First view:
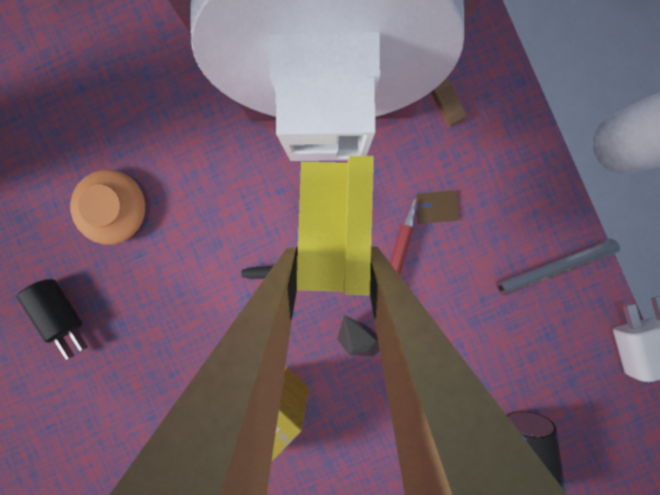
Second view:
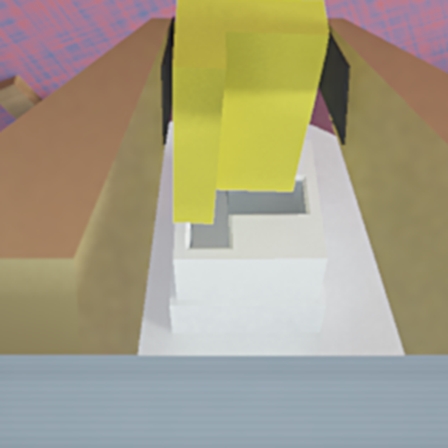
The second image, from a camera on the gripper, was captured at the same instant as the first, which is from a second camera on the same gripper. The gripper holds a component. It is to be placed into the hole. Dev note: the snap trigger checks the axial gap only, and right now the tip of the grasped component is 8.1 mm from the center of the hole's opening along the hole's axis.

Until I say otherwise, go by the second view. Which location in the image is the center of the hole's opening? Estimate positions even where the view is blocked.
(247, 195)
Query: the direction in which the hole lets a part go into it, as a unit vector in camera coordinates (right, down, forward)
[0.00, 0.72, 0.69]
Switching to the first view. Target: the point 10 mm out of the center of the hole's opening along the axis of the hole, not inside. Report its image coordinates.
(327, 169)
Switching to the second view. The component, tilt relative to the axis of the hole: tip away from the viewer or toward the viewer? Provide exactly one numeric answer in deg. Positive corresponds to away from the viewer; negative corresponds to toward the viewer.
2.5
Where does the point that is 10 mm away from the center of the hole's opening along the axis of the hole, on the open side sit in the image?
(248, 174)
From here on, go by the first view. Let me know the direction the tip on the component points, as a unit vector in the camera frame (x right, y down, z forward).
[0.03, -1.00, 0.03]
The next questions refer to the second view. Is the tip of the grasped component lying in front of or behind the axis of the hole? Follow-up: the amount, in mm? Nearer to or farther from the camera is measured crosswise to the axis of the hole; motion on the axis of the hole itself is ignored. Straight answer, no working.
Behind, 2 mm
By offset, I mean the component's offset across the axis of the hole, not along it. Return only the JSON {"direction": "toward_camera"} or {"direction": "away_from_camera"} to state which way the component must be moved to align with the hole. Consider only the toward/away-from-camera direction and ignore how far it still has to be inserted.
{"direction": "toward_camera"}
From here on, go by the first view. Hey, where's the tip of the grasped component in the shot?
(335, 166)
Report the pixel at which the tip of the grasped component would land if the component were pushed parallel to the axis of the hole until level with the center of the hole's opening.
(335, 149)
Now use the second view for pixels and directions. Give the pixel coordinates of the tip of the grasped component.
(233, 172)
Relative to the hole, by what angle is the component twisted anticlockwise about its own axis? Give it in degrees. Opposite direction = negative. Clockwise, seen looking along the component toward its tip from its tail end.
-0.4
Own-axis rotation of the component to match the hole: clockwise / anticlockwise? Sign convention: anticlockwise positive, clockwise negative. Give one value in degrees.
0.4
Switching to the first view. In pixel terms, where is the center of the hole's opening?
(326, 148)
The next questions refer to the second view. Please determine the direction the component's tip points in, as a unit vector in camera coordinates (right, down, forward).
[-0.05, 0.69, 0.72]
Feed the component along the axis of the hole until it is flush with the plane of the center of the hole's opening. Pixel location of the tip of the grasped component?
(233, 189)
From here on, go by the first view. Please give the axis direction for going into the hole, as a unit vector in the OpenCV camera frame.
[-0.01, -1.00, -0.01]
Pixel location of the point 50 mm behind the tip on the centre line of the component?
(332, 267)
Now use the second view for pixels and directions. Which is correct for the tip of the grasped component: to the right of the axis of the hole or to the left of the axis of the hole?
Left
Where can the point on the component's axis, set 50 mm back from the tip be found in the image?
(247, 49)
